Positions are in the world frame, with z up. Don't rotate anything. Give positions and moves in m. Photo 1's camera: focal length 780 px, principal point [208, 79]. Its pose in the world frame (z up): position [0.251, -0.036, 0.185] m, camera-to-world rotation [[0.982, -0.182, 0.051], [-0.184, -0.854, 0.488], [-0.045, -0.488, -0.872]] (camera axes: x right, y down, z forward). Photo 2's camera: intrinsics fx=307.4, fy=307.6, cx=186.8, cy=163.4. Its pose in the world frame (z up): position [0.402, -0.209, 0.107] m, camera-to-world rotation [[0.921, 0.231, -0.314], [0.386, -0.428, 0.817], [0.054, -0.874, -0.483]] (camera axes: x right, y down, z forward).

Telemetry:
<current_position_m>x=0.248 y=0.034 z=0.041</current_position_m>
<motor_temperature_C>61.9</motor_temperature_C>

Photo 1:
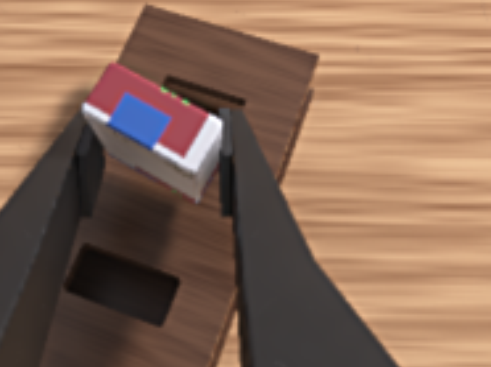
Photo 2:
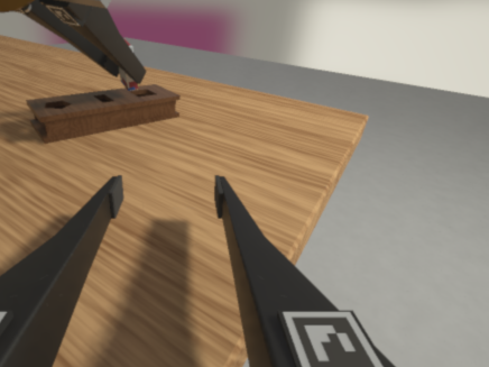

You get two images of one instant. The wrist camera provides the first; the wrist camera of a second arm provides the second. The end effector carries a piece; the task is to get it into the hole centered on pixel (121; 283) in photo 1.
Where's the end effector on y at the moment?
0.034

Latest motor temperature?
61.9 C

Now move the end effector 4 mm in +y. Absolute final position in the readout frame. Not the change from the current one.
x=0.248 y=0.038 z=0.041
